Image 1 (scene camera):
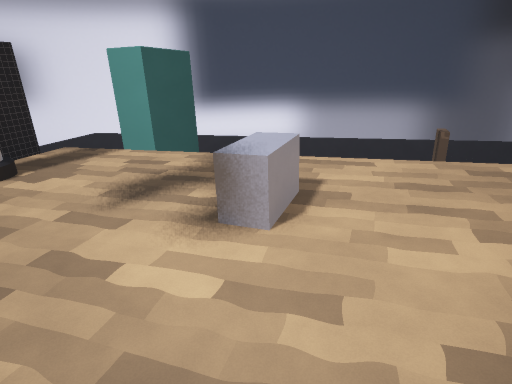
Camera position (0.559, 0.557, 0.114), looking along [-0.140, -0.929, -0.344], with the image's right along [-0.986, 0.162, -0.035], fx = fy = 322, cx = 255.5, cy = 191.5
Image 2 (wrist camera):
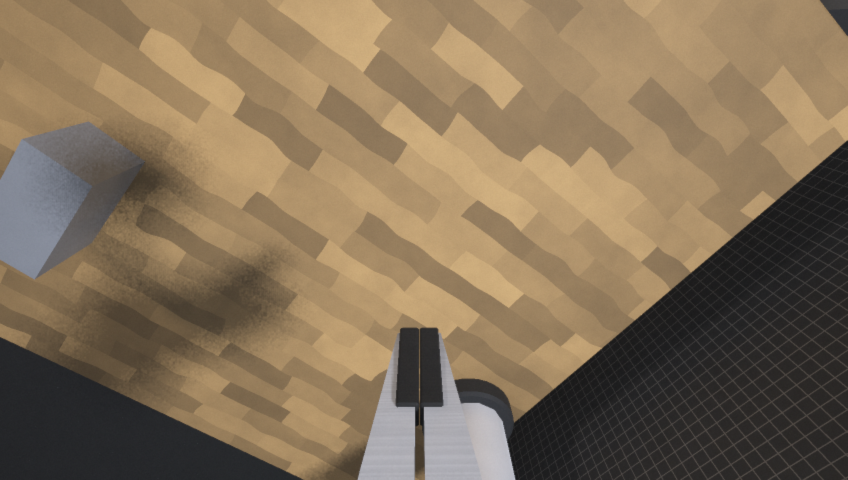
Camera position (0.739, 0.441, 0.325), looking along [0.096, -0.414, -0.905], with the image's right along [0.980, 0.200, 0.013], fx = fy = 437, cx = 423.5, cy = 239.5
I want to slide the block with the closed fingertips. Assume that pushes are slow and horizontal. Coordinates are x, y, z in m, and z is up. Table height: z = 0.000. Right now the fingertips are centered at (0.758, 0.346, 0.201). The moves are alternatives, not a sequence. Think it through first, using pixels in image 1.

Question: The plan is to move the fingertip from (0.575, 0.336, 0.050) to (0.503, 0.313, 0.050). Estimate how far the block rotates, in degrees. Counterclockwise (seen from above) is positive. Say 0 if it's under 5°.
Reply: Center of mass: (262, 174)
Path: (185, 173) to (278, 158)
Looking along the push, its line passes 0.028 m right of the center of mass.
Pushing on the right turns it counterclockwise.
Answer: 31

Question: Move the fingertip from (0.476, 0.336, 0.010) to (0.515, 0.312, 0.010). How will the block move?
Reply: Center of mass: (262, 174)
Path: (319, 212) to (264, 205)
Looking along the push, its line passes 0.023 m left of the center of mass.
Pushing on the left turns it clockwise.
Answer: It slides, and turns clockwise by about 20° (seen from above).

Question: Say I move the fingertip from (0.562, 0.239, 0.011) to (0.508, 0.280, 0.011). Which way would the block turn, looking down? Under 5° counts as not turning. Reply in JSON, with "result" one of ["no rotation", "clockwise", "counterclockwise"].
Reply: Center of mass: (262, 174)
Path: (206, 182) to (266, 191)
Looking along the push, its line passes 0.008 m left of the center of mass.
Pushing on the left turns it clockwise.
Answer: {"result": "clockwise"}

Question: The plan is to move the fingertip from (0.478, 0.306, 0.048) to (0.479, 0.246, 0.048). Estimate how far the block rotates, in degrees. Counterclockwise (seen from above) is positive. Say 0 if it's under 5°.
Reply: Center of mass: (262, 174)
Path: (306, 157) to (286, 143)
Looking along the push, its line passes 0.034 m right of the center of mass.
Pushing on the right turns it counterclockwise.
Answer: 18

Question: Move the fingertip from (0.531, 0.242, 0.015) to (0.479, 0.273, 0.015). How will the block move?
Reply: Center of mass: (262, 174)
Path: (237, 177) to (293, 182)
Looking along the push, its line passes 0.029 m left of the center of mass.
Pushing on the left turns it clockwise.
Answer: It slides, and turns clockwise by about 45° (seen from above).

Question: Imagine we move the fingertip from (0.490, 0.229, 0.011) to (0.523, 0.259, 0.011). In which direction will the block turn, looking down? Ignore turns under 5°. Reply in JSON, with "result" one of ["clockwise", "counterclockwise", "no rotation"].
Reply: Center of mass: (262, 174)
Path: (273, 174) to (247, 185)
Looking along the push, its line passes 0.028 m right of the center of mass.
Pushing on the right turns it counterclockwise.
Answer: {"result": "counterclockwise"}
